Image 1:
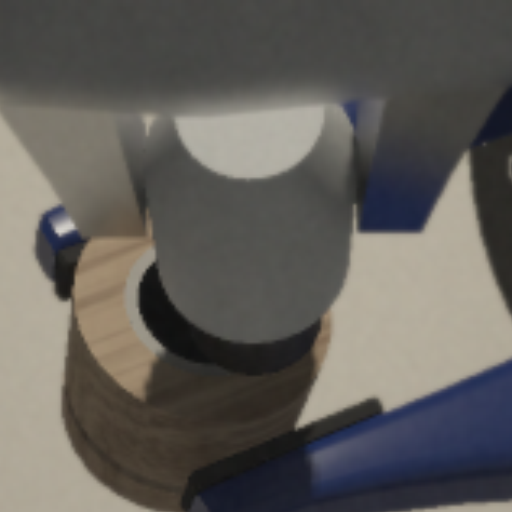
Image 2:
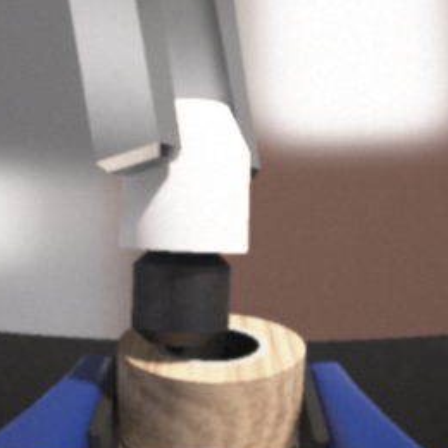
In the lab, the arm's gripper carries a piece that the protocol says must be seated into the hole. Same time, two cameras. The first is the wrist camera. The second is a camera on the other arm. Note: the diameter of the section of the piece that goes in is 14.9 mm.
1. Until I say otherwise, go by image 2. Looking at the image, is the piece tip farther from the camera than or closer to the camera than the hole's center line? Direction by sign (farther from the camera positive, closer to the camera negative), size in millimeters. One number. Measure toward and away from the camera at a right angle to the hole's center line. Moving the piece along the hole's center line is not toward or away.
-3.3

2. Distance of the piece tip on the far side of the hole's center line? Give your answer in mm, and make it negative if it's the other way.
-3.3

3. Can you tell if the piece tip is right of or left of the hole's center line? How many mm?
4.9 mm left

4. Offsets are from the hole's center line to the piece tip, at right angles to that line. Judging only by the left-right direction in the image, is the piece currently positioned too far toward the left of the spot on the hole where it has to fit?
Yes

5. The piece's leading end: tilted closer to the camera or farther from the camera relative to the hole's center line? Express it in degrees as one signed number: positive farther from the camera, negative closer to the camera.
-14
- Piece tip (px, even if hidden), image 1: (255, 321)
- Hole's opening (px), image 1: (205, 304)
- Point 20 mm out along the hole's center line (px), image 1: (238, 181)
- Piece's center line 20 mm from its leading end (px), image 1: (252, 218)
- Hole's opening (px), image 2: (211, 343)
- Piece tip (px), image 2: (179, 341)
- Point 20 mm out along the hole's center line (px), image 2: (215, 220)
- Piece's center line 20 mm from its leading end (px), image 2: (184, 211)
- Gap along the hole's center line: 1.5 mm
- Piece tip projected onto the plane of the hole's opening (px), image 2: (179, 350)
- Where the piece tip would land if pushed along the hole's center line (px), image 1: (252, 329)

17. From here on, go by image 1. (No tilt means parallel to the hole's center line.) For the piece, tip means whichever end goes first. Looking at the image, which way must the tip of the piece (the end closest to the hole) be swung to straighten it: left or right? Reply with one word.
left
